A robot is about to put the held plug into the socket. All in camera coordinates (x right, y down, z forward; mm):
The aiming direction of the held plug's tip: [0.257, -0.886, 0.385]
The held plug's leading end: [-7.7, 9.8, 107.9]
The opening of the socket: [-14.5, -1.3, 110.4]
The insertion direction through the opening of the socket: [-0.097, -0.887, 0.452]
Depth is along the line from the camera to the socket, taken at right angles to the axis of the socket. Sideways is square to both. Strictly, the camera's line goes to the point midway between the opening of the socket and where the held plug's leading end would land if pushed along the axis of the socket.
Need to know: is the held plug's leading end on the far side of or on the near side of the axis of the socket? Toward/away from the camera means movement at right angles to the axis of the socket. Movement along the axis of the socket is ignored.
far side

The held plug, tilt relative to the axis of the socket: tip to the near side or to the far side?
near side

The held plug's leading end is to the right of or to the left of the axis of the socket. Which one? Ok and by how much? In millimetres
6 mm right

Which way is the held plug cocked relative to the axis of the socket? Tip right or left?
right
